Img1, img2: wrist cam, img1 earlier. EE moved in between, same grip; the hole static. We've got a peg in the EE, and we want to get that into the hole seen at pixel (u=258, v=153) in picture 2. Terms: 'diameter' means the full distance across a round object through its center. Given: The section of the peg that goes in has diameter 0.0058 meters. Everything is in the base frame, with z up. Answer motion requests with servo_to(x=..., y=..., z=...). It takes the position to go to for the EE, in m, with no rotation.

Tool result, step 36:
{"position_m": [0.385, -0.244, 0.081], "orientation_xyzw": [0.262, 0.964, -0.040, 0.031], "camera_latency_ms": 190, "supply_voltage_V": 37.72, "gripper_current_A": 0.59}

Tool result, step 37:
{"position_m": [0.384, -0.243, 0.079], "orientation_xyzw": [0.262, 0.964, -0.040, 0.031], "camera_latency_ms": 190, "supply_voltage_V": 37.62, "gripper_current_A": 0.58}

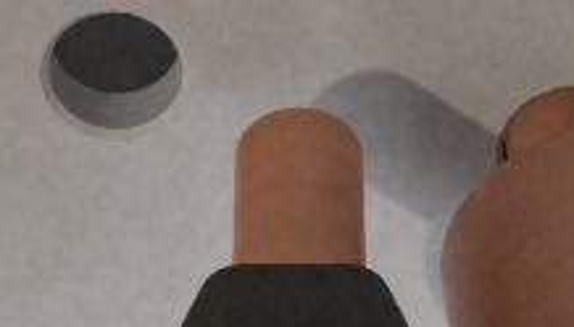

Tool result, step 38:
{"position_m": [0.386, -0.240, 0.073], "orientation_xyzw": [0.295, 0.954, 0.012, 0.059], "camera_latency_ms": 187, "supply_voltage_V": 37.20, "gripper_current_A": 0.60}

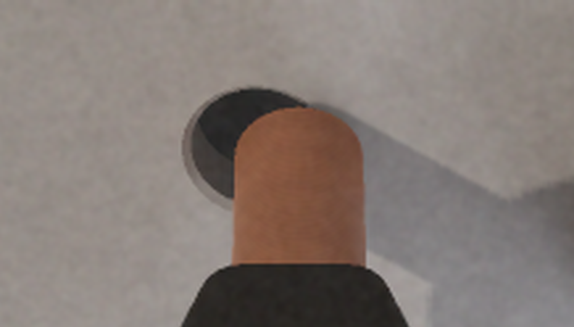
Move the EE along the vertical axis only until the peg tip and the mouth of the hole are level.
servo_to(x=0.386, y=-0.240, z=0.073)
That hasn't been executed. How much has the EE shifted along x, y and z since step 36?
[0.001, 0.004, -0.008]
